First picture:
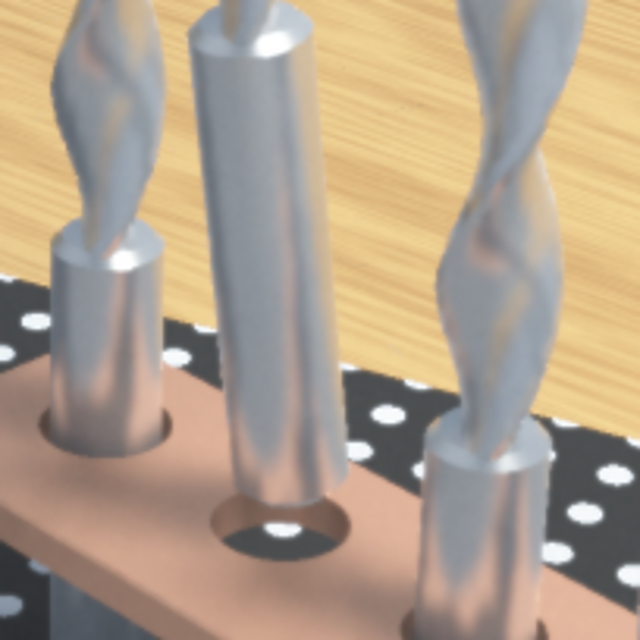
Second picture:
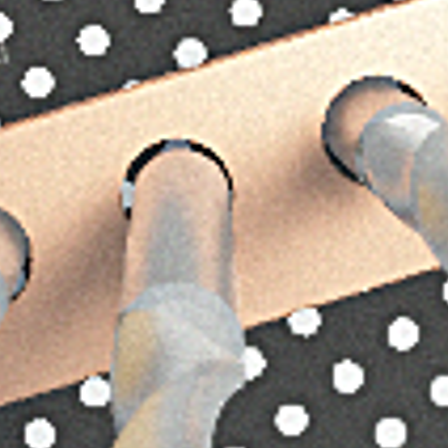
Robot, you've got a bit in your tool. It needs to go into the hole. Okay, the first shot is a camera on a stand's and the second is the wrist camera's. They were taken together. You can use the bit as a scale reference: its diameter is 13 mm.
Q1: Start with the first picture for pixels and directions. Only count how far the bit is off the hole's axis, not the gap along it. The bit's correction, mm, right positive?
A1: -1.0 mm
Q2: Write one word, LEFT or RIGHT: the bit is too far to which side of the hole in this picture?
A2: RIGHT
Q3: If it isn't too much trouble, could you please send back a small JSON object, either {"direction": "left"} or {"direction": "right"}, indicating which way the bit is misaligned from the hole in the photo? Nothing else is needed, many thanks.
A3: {"direction": "right"}
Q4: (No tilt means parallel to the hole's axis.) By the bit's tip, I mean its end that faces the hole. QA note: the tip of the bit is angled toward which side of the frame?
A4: Right
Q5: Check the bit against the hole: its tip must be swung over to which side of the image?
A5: Left
